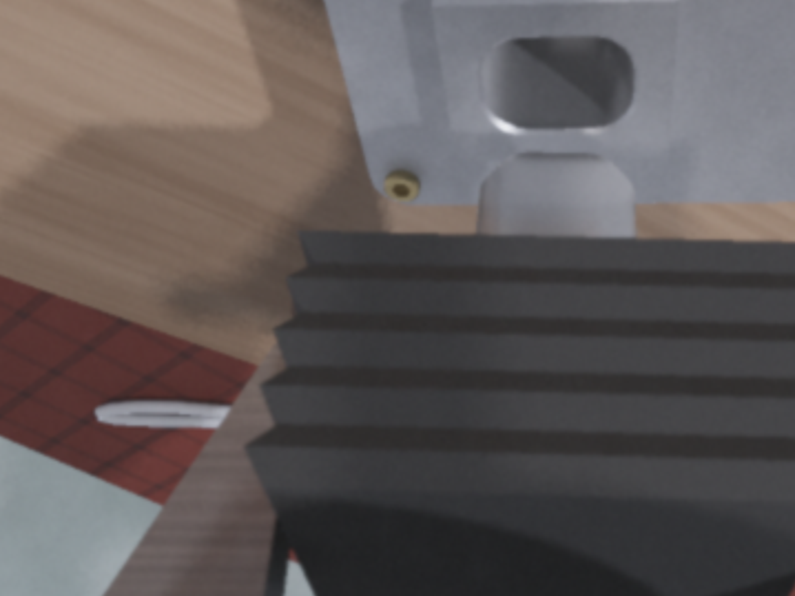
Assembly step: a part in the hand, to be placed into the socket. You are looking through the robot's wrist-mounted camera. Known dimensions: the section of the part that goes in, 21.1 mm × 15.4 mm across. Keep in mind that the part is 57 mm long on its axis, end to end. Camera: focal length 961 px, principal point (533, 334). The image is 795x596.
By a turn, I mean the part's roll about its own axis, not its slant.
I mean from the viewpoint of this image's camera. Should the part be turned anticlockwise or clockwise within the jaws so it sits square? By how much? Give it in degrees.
clockwise, 0.1 deg
